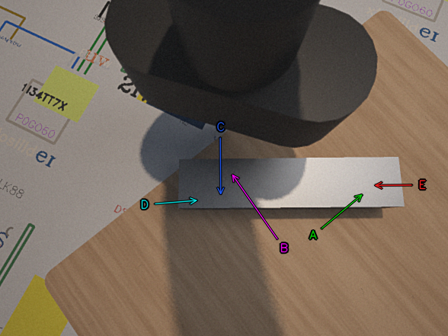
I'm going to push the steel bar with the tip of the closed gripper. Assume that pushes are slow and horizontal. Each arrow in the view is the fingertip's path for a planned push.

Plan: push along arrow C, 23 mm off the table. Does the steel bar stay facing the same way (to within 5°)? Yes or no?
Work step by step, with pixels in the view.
The push goes from [220, 137] to [220, 193].
In the view, it goes mostly down.
The center of mass is at [285, 184].
The push's line passes left of the center of mass.
Pushing down, left of the center of mass, turns it counterclockwise.
Answer: No
